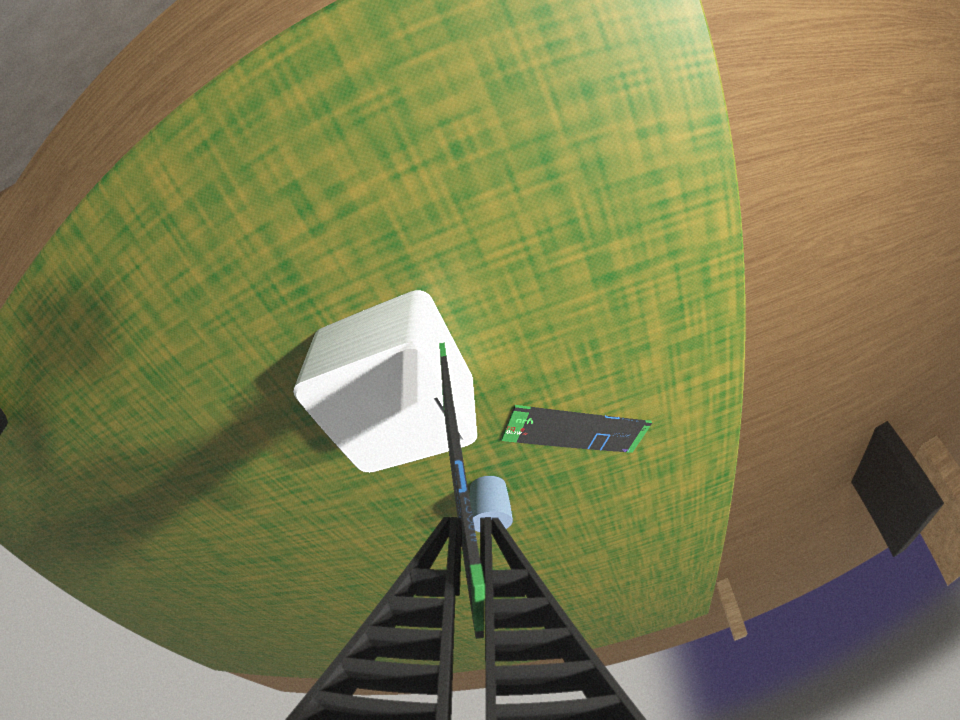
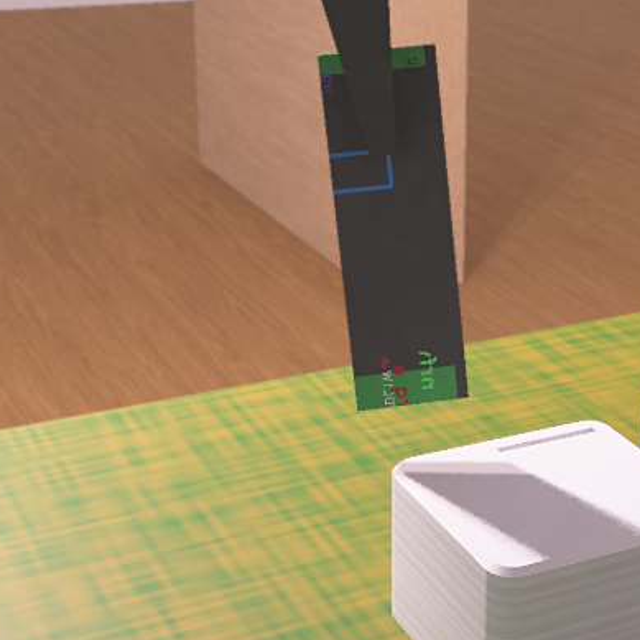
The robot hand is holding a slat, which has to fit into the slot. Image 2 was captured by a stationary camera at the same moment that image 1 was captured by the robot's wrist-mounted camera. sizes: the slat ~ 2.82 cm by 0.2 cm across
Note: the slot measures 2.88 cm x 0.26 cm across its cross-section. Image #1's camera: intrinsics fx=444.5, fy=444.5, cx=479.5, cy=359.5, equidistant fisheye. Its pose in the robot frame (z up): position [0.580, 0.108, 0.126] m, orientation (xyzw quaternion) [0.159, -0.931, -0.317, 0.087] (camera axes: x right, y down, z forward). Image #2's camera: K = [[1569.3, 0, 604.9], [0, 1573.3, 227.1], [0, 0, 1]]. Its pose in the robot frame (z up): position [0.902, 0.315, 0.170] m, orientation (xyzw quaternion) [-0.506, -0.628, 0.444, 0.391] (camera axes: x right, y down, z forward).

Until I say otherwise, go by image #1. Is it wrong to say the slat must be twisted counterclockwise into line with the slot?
No

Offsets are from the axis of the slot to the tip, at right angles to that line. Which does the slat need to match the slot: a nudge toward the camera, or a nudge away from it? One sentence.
It needs a nudge away from the camera.

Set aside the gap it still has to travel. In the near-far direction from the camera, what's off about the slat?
It's too near the camera.
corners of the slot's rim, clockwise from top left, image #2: [495, 448], [592, 427], [597, 431], [500, 452]
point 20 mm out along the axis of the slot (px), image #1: [448, 456]

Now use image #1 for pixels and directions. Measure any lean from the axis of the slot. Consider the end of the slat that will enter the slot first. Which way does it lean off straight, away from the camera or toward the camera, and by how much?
Away from the camera, 6°

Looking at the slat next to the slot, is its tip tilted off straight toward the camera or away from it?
Its tip is tilted off away from the camera.

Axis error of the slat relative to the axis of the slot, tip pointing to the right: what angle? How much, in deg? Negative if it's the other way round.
-4
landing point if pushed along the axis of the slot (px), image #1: [443, 356]
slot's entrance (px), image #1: [448, 420]
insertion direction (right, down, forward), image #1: [-0.06, -0.62, 0.78]
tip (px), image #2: [413, 403]
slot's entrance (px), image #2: [547, 439]
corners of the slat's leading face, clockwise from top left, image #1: [438, 342], [444, 341], [448, 406], [443, 407]
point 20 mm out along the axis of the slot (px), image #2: [549, 368]
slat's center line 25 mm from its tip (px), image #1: [449, 421]
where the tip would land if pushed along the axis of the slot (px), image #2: [413, 445]
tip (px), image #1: [443, 376]

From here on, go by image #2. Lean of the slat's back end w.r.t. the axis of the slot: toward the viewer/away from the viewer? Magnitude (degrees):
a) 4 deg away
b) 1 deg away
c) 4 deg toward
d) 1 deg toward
a

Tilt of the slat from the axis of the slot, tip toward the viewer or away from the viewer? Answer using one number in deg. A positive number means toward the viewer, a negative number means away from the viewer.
4

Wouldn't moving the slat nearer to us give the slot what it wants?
No

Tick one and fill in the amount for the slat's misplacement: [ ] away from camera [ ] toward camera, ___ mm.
Toward camera, 4 mm

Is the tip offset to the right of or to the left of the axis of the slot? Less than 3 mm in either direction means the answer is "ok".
left

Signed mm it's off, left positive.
35 mm
